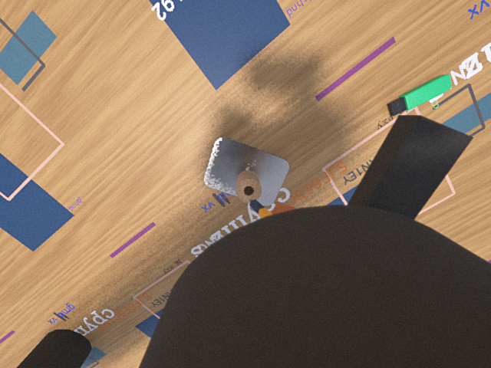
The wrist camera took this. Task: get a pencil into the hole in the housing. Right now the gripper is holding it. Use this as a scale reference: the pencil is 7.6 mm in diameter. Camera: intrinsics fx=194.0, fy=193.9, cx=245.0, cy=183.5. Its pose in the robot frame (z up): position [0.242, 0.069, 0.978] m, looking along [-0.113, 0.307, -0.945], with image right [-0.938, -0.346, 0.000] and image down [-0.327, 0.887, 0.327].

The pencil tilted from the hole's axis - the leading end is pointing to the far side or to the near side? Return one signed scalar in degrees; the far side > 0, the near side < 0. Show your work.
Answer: Leading end at (249, 199)
50 mm back along its center line: (265, 214)
If it were straight, that would be at (251, 230)
The difference has a component of 13.8 px to the near side
At about 1.36 px/mm, that's 13.8 / 1.36 = 10.1 mm
Its rear end leans asin(10.1 / 50) = 12° that way, so its leading end points to the far side
Final answer: +12
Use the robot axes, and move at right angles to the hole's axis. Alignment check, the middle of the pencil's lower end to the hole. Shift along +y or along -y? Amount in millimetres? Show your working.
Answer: Move right ≈ -0.6 mm, along [-0.92, -0.39, 0.00]
Move to the far side ≈ -7.0 mm, along [-0.39, 0.92, 0.00]
y: -0.6 × -0.39 + -7.0 × 0.92 = -6.2 mm
Final answer: 6.2 mm -y
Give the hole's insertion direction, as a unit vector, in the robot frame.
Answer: [0.00, 0.00, -1.00]
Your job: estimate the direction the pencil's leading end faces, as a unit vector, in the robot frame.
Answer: [0.09, 0.26, -0.96]
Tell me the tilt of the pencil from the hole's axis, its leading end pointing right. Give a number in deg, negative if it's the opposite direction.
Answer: -11
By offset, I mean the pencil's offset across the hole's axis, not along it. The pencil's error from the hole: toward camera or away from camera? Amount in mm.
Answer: Away from camera, 7.0 mm.
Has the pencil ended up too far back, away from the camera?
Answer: Yes
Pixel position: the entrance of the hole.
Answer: (248, 191)
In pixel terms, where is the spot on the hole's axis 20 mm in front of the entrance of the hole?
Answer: (249, 200)
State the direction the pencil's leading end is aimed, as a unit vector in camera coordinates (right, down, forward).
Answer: [-0.17, -0.11, 0.98]
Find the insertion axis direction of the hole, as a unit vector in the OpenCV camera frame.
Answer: [0.00, -0.33, 0.94]
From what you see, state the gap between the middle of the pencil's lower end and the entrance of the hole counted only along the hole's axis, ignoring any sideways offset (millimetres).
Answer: 3.6
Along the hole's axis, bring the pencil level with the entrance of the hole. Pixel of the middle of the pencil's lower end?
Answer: (249, 198)
